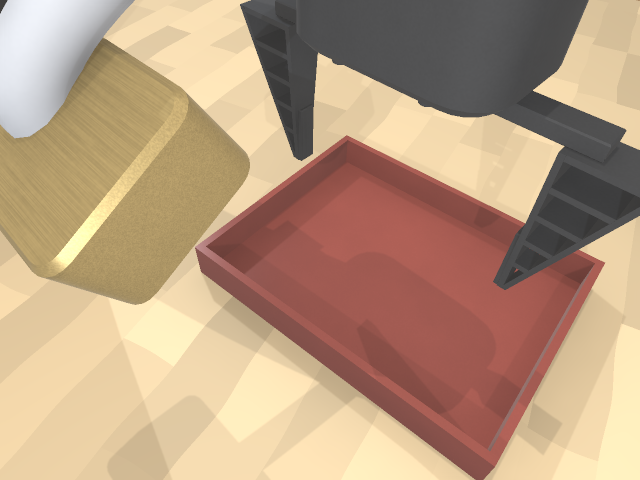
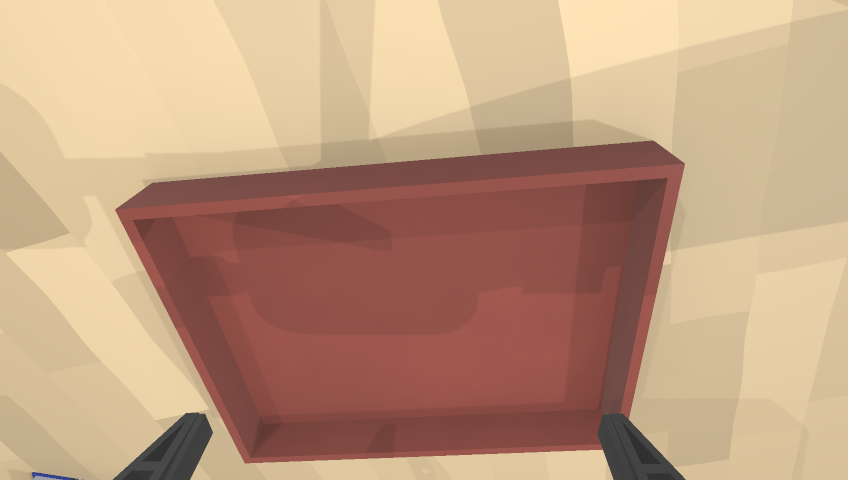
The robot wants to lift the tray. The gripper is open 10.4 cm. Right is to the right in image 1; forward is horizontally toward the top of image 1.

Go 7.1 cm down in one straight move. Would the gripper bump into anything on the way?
Yes.
